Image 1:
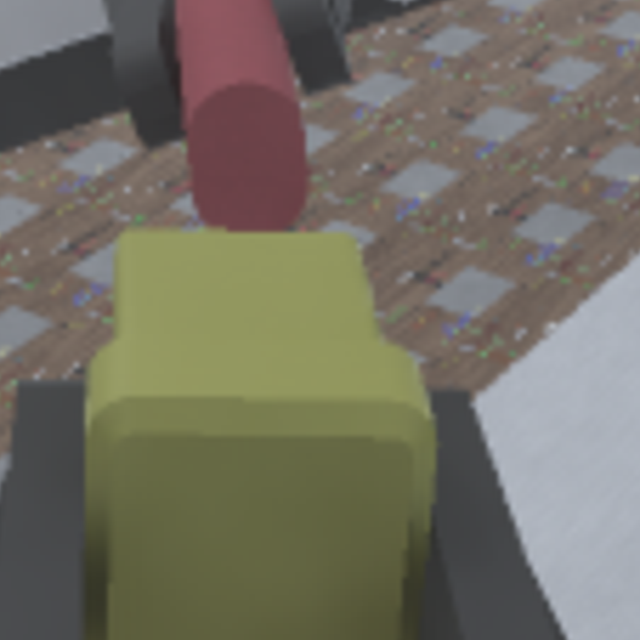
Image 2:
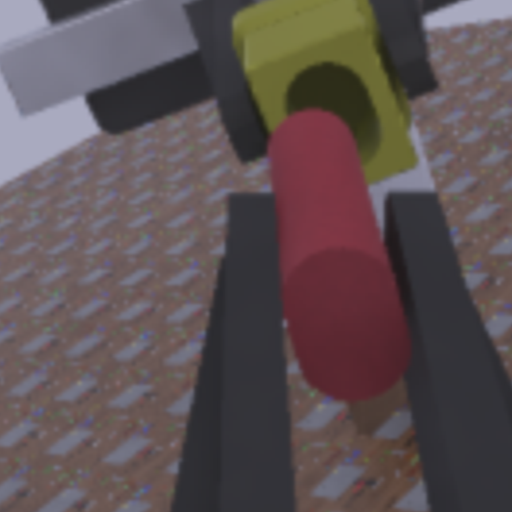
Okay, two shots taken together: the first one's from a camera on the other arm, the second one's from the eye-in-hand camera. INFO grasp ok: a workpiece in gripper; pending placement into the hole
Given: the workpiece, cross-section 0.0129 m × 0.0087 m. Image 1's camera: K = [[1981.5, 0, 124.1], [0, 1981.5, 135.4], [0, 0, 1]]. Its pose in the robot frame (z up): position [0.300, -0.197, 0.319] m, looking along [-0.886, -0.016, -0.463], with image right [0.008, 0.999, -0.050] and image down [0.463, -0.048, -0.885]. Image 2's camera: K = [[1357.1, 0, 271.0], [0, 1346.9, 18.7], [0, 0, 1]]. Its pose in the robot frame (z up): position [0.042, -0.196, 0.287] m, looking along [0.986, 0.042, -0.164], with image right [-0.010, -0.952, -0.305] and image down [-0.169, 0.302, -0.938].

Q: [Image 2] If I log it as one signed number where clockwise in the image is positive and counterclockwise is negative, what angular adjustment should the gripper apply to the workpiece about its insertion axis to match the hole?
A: -6°
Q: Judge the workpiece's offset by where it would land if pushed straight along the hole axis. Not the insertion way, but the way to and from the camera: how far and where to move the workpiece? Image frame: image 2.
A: 2.9 mm farther from the camera
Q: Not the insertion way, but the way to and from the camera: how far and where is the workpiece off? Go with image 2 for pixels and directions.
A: 2.9 mm too close to the camera
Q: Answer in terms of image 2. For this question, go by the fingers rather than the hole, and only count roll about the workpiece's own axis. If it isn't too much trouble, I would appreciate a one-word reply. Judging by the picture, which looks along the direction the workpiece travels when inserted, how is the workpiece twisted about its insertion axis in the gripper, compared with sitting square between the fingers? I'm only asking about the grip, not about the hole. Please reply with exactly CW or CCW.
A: CCW
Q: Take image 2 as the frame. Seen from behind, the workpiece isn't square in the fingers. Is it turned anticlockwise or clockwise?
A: anticlockwise
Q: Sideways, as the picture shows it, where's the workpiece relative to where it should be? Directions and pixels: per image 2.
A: Too far left
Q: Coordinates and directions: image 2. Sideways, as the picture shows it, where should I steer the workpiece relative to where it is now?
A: Further right
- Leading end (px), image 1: (247, 163)
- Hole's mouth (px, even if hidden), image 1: (230, 364)
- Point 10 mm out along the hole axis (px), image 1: (223, 290)
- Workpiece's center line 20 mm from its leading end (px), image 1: (233, 64)
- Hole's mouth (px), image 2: (333, 118)
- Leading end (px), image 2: (317, 170)
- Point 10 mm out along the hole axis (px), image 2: (340, 146)
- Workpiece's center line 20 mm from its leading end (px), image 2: (332, 251)
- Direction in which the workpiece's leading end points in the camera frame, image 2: [-0.03, -0.24, 0.97]
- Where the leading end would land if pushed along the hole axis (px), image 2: (304, 100)
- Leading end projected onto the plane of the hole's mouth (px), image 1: (270, 318)
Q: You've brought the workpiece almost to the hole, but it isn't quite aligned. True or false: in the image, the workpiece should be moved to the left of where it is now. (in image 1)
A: True
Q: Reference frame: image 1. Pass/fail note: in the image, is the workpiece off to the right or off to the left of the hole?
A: Off to the right
